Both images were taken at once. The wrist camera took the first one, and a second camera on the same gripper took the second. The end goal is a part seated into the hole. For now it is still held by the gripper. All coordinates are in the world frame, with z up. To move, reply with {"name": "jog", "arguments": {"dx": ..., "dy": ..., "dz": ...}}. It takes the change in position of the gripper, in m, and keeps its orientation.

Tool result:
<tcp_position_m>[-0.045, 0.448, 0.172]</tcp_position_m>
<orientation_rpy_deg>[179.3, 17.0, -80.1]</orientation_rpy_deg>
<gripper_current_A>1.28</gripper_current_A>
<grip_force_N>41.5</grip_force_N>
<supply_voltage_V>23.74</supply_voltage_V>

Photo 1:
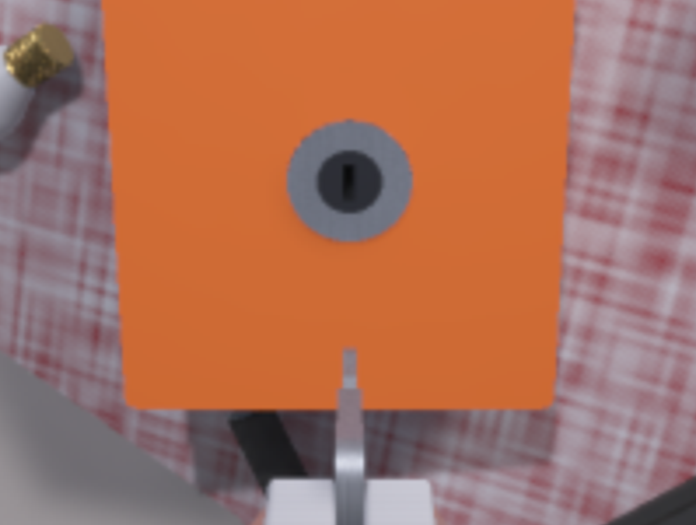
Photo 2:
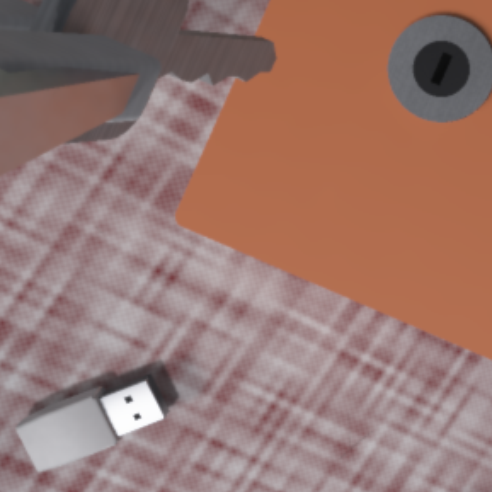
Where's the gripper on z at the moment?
0.172
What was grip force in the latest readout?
41.5 N
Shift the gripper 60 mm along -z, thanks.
{"name": "jog", "arguments": {"dx": 0.000, "dy": 0.000, "dz": -0.060}}
